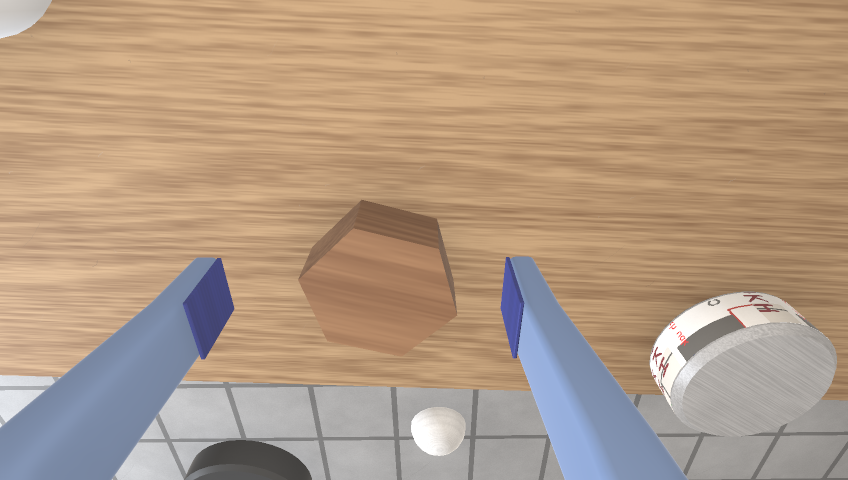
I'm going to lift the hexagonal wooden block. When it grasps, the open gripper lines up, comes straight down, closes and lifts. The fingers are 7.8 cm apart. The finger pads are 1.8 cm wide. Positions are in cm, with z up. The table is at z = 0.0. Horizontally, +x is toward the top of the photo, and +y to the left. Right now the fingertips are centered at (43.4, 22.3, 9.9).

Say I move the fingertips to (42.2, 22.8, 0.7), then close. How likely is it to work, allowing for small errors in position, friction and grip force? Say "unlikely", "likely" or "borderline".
unlikely

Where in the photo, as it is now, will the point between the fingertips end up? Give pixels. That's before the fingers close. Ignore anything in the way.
(379, 192)
